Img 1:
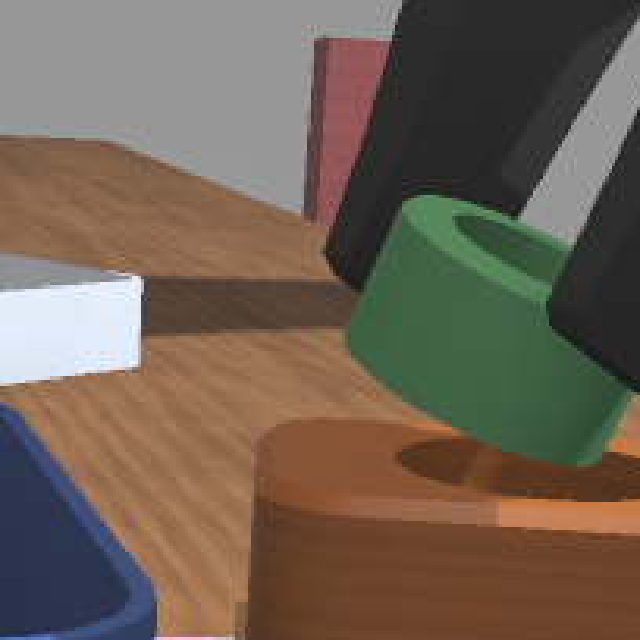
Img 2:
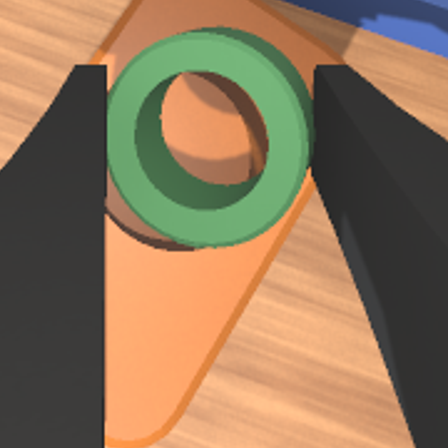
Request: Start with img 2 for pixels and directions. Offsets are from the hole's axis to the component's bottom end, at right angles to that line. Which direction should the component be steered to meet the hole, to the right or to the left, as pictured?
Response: It should be steered to the left.
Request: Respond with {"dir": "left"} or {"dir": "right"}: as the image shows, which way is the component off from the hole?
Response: {"dir": "right"}
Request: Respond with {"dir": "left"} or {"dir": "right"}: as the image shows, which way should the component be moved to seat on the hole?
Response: {"dir": "left"}
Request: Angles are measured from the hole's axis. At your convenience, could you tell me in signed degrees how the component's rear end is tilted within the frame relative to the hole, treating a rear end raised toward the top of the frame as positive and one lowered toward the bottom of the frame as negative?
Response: -11°
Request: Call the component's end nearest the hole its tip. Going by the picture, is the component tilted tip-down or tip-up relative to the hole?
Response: tip-up
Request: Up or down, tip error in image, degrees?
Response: Up 11°
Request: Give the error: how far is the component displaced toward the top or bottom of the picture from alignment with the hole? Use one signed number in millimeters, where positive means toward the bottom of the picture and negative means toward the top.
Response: -4.5 mm
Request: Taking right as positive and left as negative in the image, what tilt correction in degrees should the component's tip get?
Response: -18°
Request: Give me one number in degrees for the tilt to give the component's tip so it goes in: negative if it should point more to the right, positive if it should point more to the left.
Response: +18°
